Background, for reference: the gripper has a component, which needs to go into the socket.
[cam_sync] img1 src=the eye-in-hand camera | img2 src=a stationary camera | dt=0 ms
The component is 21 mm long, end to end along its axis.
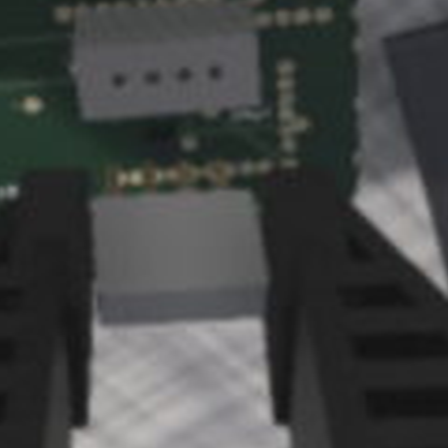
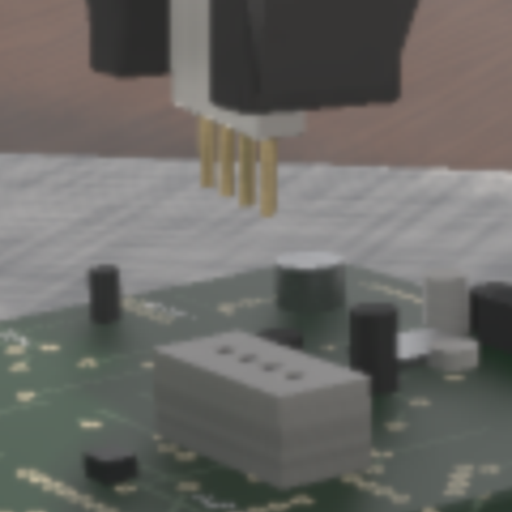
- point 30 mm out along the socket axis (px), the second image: (245, 18)
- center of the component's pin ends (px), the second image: (237, 200)
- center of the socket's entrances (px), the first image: (167, 77)
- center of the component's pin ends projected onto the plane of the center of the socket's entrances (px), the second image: (243, 363)
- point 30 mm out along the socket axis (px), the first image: (173, 259)
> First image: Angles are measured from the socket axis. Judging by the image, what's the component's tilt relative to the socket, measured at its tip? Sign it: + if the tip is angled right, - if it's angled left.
-4°
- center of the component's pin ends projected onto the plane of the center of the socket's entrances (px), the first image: (163, 87)
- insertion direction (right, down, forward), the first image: [-0.02, -0.62, 0.79]
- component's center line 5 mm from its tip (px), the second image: (237, 143)
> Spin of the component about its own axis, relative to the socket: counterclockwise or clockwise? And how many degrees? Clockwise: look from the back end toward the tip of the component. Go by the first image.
clockwise, 5°
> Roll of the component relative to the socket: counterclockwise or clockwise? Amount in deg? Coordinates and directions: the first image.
clockwise, 5°
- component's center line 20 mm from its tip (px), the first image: (183, 301)
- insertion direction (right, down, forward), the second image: [0.06, 0.97, 0.23]
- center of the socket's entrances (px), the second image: (258, 362)
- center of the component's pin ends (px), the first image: (165, 166)
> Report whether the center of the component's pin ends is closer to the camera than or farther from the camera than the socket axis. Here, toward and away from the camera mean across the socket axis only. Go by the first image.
farther
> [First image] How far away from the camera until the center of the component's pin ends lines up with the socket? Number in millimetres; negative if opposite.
-1.2
